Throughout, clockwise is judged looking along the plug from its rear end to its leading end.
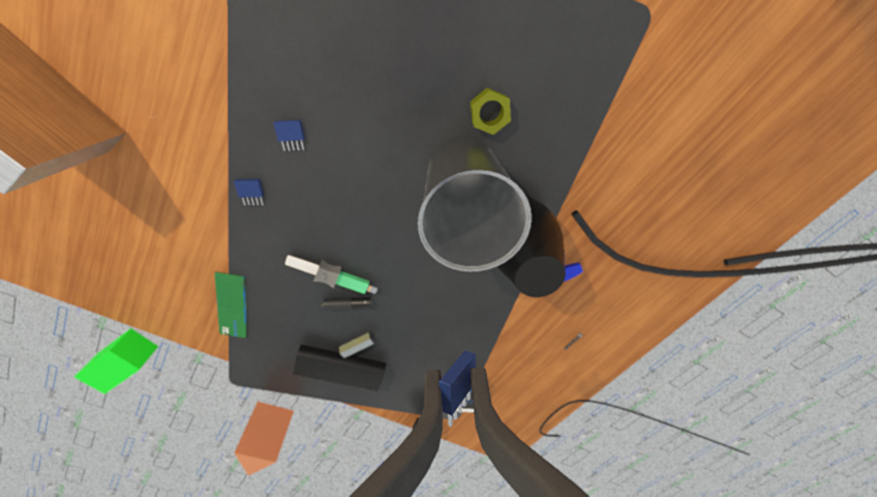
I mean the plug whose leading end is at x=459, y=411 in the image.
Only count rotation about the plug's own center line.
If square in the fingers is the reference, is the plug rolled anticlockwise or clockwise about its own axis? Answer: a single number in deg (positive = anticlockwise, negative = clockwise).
-32

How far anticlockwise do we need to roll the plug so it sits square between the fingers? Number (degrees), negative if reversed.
32
